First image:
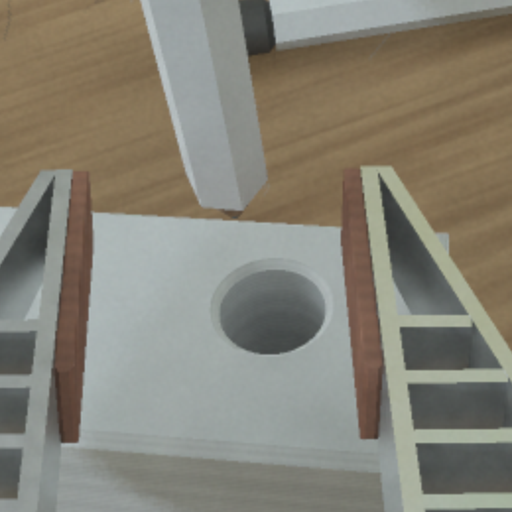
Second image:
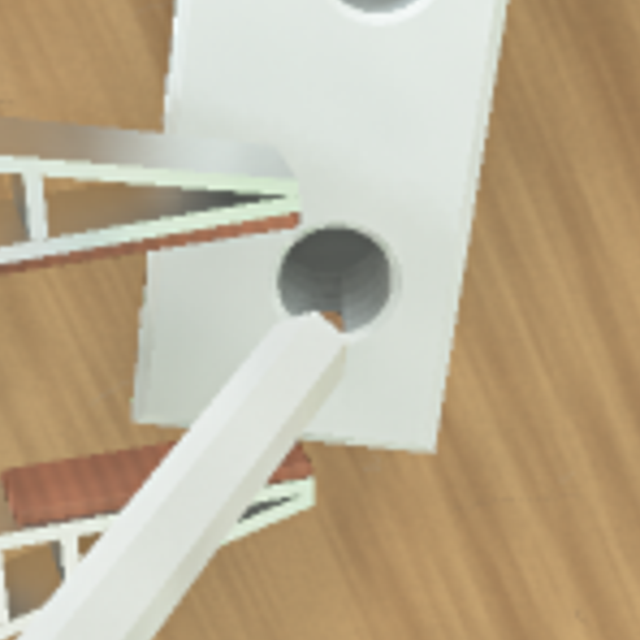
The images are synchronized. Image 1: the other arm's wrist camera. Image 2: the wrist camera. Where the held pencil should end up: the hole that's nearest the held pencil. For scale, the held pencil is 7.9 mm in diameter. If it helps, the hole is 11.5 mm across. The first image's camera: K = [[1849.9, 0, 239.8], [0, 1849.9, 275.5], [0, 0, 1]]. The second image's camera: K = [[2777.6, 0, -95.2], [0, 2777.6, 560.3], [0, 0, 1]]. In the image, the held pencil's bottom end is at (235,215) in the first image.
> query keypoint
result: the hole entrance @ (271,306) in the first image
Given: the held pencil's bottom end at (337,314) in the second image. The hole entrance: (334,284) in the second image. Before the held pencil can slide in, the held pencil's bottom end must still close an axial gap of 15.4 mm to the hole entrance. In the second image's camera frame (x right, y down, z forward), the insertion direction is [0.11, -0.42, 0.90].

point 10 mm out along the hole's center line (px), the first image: (263,246)
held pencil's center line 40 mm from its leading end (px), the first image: (193,20)
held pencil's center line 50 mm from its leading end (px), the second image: (169,530)
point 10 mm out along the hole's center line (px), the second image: (338,318)
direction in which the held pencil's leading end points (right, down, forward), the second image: [0.40, -0.42, 0.81]
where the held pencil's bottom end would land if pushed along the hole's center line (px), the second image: (332,261)
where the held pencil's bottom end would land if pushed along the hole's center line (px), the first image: (249,308)
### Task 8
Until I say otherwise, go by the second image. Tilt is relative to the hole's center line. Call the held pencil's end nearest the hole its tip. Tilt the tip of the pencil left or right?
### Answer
Left
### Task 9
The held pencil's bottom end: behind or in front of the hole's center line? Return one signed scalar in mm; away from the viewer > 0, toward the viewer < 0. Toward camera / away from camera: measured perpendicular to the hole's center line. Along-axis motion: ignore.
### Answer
-2.4
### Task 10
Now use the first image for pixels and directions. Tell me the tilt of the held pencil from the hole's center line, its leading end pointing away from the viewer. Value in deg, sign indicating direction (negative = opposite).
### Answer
17
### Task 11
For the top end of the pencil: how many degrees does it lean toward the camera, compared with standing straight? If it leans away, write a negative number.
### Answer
+17°
